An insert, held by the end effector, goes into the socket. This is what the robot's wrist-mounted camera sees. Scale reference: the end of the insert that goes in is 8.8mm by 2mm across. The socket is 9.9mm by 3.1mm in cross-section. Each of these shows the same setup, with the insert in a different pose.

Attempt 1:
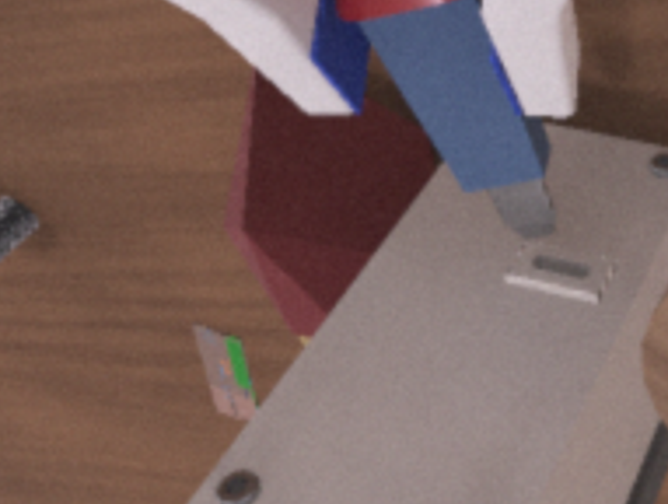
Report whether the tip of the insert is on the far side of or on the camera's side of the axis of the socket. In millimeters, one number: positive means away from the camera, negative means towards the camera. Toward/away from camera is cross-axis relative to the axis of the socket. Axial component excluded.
+4.5
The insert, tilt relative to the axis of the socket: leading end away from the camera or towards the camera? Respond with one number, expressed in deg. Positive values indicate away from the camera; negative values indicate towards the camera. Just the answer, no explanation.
-7.4

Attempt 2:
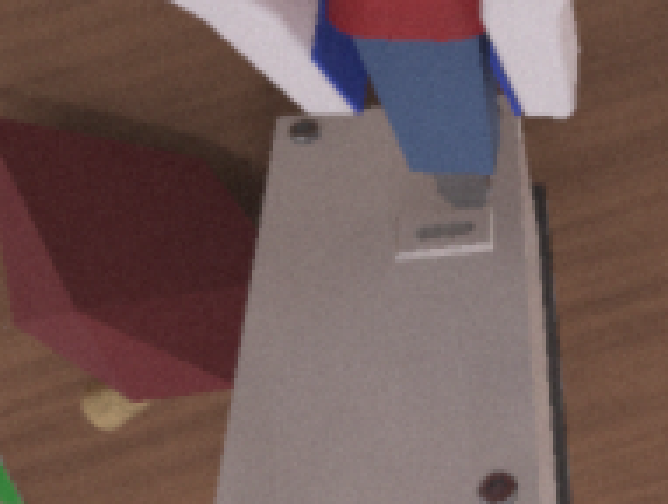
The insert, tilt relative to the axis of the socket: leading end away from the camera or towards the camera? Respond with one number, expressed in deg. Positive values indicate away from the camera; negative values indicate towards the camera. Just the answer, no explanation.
+5.7
